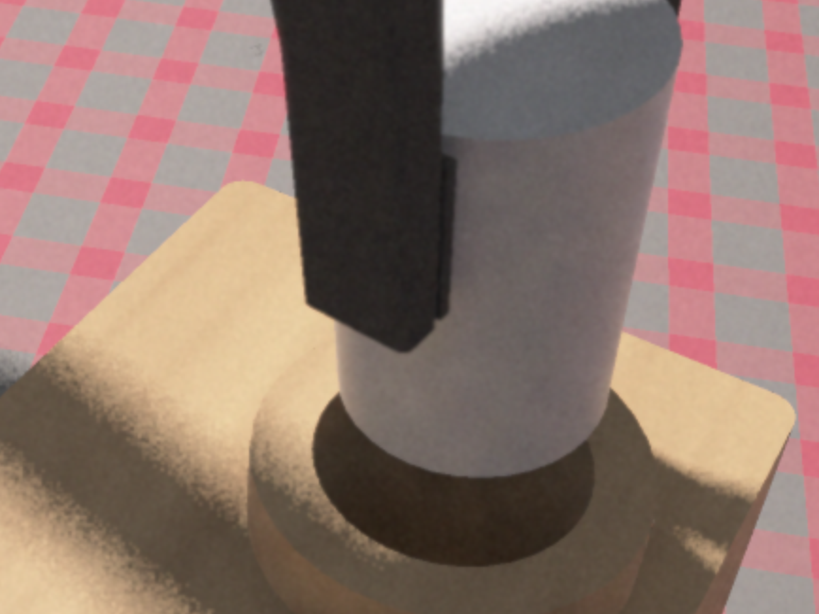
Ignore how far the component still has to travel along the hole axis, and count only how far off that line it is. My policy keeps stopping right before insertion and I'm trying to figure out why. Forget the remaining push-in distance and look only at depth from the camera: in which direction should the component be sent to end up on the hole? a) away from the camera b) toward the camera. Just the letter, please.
b

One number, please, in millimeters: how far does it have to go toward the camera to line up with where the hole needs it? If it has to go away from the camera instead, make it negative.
+3.9 mm

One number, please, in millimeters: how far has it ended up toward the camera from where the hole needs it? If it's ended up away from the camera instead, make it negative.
-3.9 mm

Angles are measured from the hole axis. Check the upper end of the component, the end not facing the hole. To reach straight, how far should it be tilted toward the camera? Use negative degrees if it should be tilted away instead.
-2°

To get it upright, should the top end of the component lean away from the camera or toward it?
away

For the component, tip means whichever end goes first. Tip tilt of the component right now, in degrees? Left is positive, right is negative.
-4°

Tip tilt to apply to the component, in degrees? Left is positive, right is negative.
+4°
